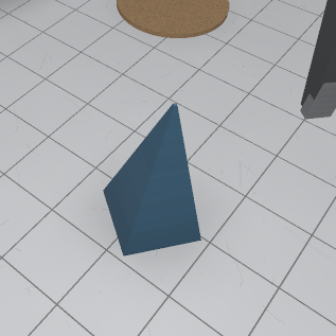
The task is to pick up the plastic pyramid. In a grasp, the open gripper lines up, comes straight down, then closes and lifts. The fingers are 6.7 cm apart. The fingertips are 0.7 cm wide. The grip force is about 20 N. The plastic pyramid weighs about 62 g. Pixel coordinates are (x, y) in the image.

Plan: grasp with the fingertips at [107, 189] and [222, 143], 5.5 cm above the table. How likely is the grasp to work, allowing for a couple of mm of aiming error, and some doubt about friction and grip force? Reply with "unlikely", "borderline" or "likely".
likely
